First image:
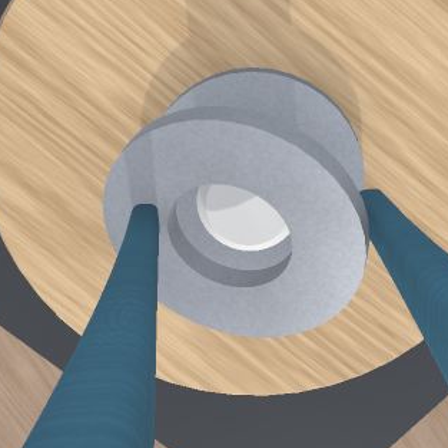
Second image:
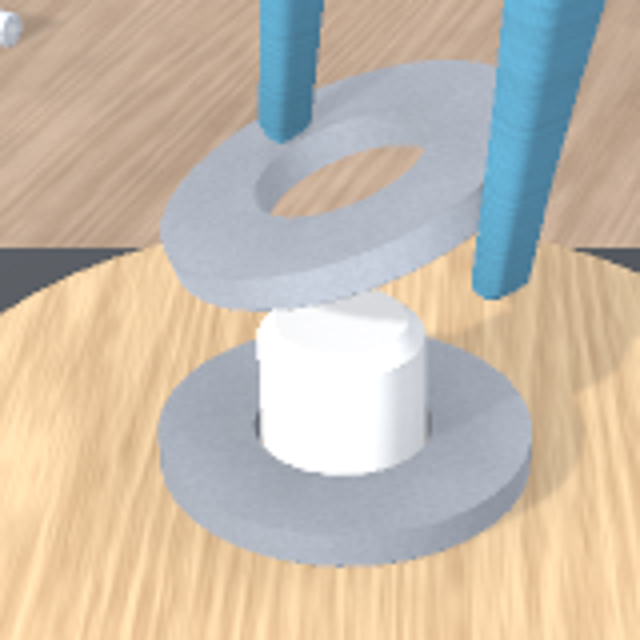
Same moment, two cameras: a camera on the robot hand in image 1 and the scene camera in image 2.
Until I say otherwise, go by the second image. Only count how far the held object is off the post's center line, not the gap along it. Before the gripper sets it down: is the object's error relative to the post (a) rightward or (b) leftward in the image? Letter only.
a
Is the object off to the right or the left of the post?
It's off to the right.
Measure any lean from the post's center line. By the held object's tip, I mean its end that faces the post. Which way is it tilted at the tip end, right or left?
right
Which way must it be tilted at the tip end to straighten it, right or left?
left
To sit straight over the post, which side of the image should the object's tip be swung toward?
Left
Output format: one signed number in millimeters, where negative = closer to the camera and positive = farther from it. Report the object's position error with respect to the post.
2.7
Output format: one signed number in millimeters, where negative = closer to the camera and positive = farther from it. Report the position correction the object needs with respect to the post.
-2.7
